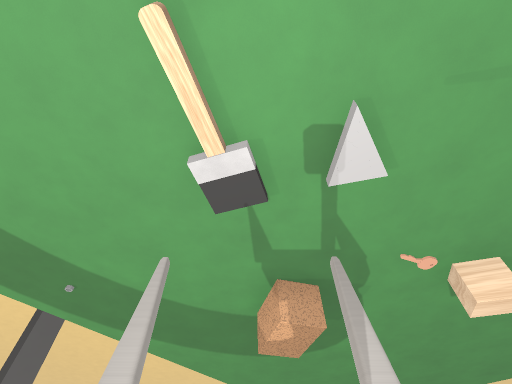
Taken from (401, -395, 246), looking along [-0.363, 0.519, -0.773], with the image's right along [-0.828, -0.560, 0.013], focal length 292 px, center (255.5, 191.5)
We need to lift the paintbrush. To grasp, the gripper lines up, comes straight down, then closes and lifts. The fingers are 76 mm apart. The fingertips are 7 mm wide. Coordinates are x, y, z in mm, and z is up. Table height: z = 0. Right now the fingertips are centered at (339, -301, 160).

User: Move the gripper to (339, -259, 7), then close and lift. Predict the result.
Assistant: It's held firmly, and lifts cleanly.

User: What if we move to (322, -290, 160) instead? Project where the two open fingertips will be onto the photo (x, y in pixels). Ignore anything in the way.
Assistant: (192, 283) and (340, 283)

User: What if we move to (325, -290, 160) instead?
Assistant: (186, 281) and (335, 280)
